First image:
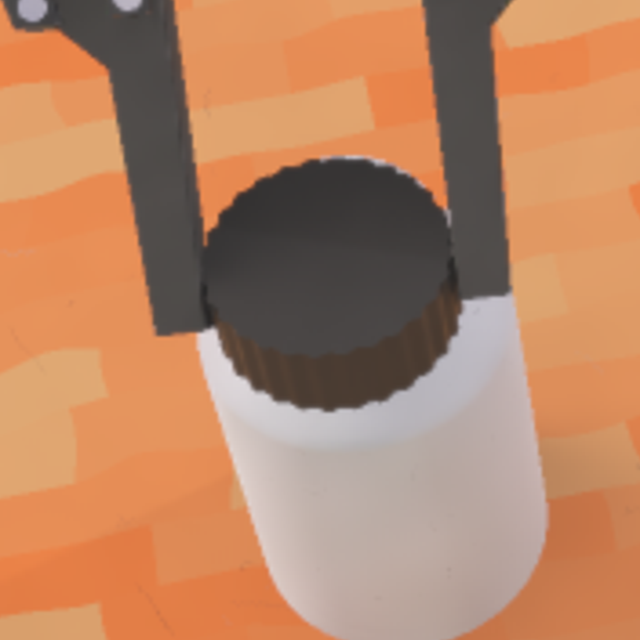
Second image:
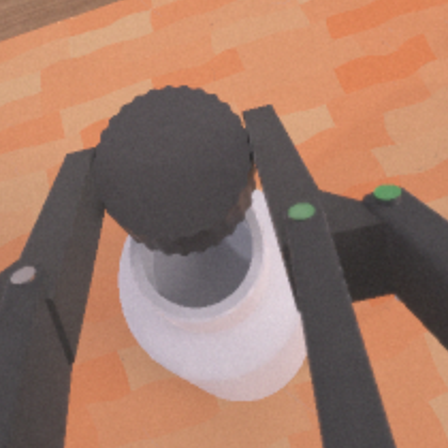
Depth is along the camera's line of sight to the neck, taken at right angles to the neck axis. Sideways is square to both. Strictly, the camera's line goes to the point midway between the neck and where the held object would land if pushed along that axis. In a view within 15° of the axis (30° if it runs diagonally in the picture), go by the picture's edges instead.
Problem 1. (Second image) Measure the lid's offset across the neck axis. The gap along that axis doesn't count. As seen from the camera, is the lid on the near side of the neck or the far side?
far
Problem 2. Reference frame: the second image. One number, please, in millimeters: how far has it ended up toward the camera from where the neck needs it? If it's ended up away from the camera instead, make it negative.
-16.8 mm
